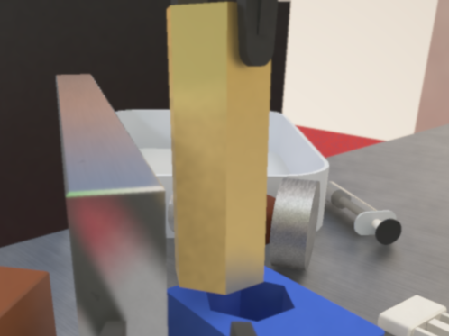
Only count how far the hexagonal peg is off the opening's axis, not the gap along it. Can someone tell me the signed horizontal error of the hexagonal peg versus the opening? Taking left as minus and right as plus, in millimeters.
-11 mm
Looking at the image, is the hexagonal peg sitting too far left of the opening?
Yes
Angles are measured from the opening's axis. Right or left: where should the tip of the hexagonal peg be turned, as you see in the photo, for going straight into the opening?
left
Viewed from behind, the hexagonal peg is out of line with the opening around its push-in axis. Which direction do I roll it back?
Clockwise
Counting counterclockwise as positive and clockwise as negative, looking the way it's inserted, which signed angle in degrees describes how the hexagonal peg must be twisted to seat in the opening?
-2°
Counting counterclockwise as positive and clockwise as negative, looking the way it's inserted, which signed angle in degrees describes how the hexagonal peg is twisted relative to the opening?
2°
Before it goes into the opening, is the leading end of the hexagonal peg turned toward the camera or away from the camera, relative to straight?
toward
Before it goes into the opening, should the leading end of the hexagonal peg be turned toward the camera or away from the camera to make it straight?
away
